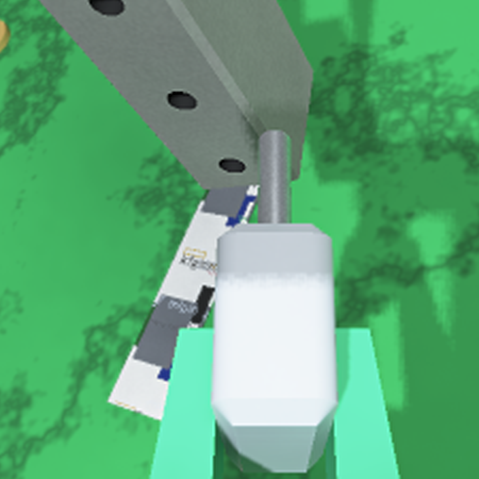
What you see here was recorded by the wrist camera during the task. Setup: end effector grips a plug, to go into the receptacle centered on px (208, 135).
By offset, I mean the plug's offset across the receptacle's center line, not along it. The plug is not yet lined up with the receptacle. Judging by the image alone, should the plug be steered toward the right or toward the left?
Toward the left
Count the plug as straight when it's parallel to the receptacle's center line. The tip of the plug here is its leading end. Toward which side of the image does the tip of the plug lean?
Left
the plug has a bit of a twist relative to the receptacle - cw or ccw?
cw
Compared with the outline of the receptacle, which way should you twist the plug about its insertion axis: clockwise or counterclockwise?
Twist it counterclockwise.
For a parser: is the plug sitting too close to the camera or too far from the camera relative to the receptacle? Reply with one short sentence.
It is too close to the camera.
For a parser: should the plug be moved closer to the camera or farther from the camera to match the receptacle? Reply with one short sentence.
It should be moved farther from the camera.
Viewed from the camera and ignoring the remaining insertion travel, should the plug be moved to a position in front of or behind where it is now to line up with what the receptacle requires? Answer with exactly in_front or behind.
behind
